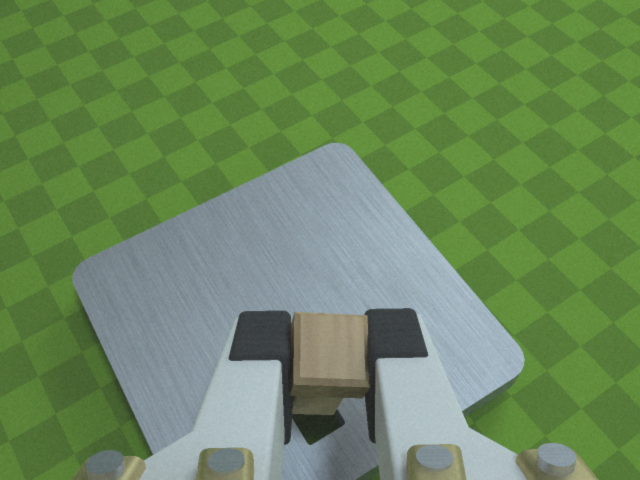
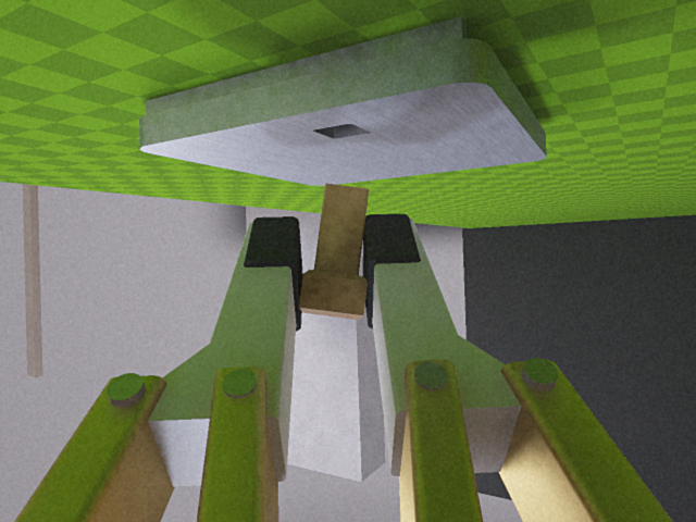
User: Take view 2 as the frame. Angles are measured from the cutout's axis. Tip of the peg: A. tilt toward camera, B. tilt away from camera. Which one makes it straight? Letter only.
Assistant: A
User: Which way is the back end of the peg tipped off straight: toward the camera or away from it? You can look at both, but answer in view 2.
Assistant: The back end is tipped toward the camera.
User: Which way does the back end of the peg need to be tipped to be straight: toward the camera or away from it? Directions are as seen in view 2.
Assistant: The back end needs to be tipped away from the camera.
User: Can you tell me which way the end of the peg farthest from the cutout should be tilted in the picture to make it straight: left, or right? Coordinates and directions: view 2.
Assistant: Right
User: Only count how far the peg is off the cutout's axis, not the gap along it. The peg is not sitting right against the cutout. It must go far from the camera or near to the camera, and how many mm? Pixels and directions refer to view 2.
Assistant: Near to the camera, by 0.8 mm.
